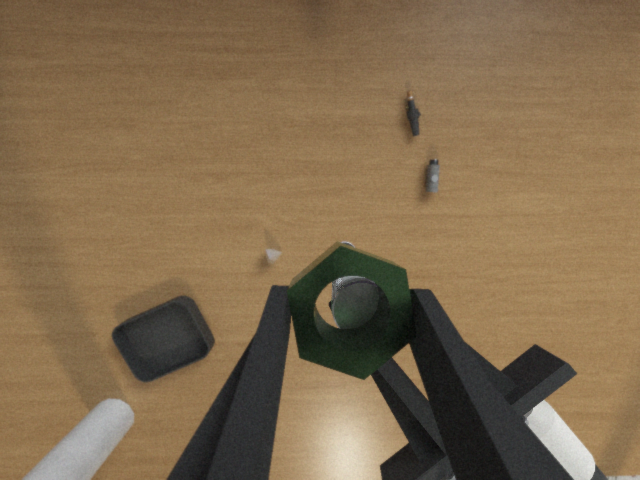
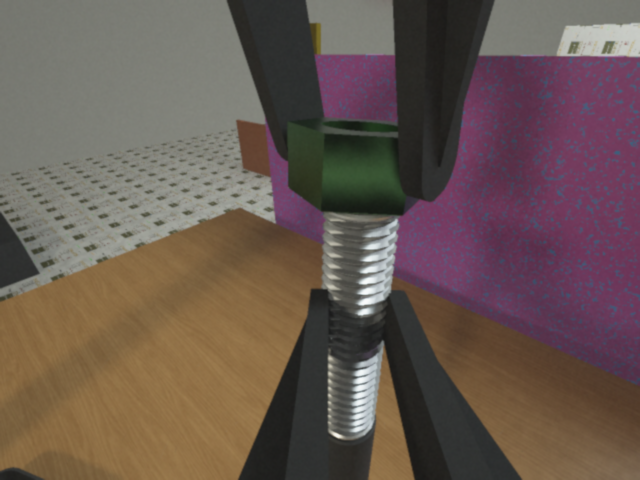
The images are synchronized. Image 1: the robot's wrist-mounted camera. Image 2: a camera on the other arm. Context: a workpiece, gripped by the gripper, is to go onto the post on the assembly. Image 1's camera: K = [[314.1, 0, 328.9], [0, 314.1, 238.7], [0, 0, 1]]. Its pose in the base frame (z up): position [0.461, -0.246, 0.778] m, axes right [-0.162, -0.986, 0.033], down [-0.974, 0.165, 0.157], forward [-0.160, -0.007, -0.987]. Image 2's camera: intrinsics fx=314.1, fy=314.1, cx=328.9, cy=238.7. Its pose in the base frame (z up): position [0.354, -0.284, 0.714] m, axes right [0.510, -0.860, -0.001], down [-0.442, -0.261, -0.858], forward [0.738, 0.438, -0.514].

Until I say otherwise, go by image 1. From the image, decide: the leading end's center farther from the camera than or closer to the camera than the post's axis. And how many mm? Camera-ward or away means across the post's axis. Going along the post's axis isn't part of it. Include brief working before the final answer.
Image 1: leading end at (347,297), post at (361,310)
Image 2: leading end at (356,192), post at (361,202)
Let g be the gap along the axis, d the offset away from image 1's camera, and s the offset to the right in image 1
s ≈ -3.6 mm
In image 1 it looks -5.1 mm out along the axis: 0.29 g + 0.95 d + 0.06 s = -5.1
In image 2 it looks 2.8 mm out along the axis: 0.95 g - 0.29 d - 0.1 s = 2.8
Solving: g = 0.9 mm, d = -5.4 mm
=> closer, 5.4 mm
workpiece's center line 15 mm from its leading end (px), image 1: (351,311)
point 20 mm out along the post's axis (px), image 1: (368,332)
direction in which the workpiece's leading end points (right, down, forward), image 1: [-0.03, -0.06, 1.00]
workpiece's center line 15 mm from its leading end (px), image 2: (362,134)
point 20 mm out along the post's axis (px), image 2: (368,118)
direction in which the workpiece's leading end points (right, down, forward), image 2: [-0.06, 0.89, 0.45]
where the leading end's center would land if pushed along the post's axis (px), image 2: (356,195)
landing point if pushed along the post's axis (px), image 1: (346,297)
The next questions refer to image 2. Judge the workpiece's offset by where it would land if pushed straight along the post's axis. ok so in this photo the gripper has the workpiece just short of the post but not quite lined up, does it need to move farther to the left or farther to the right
farther to the right
